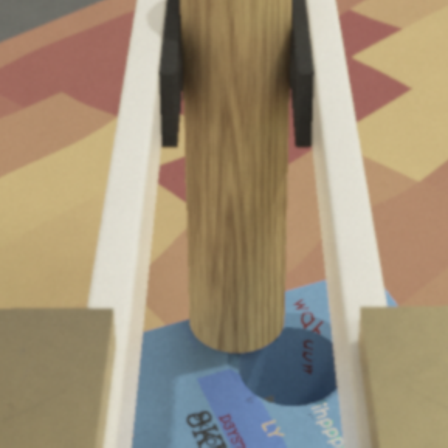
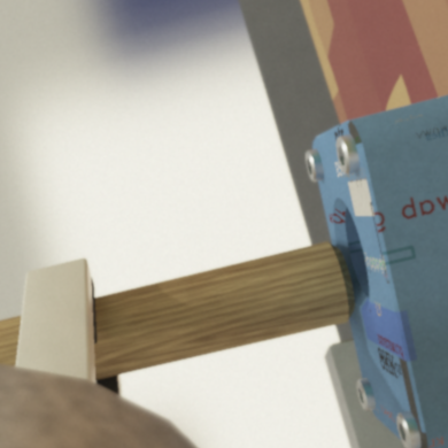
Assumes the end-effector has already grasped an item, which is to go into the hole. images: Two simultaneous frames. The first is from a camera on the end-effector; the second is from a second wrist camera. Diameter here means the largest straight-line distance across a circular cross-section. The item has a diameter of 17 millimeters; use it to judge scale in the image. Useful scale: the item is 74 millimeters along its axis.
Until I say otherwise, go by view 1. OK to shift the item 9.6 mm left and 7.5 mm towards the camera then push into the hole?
No. That move goes the wrong way. Move the item 9.6 mm right and 7.5 mm towards the camera. Then guide it straight in.
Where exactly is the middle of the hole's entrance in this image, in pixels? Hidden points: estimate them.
(291, 357)
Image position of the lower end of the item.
(237, 325)
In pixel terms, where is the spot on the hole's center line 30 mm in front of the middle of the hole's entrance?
(295, 218)
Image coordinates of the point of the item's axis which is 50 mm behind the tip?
(236, 85)
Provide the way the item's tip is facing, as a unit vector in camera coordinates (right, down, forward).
[0.00, 0.89, 0.46]
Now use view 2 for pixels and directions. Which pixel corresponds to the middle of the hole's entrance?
(350, 254)
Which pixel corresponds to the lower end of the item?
(344, 279)
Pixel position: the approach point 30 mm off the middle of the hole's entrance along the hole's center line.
(195, 291)
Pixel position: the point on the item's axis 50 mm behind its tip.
(105, 336)
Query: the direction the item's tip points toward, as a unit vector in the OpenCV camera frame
[0.97, -0.23, -0.11]
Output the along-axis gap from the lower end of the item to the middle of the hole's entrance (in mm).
0.1 mm
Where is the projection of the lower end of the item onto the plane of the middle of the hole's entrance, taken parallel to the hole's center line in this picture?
(345, 279)
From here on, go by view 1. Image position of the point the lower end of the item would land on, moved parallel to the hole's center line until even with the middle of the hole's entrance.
(237, 325)
